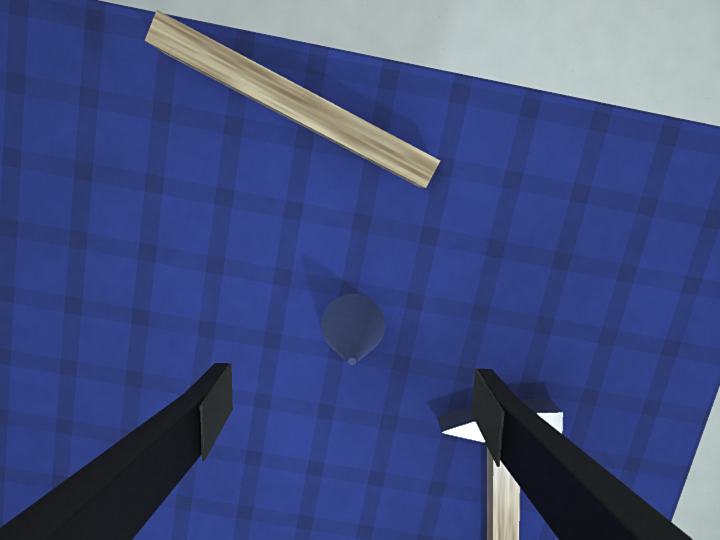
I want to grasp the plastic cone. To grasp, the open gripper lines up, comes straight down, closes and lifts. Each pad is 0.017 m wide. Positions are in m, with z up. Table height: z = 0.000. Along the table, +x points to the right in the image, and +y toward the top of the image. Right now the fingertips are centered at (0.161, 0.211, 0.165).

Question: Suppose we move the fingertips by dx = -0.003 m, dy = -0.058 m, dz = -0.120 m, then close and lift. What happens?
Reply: The fingers miss it, and close on air.

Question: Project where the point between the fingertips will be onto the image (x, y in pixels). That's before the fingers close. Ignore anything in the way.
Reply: (349, 391)

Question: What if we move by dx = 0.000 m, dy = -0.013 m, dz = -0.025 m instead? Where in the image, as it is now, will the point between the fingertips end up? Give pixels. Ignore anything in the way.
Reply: (353, 393)

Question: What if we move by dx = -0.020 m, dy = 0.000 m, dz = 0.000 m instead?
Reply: (294, 389)

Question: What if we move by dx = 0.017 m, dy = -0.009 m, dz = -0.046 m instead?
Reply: (391, 363)

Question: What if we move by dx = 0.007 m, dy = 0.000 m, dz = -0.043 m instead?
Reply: (370, 345)
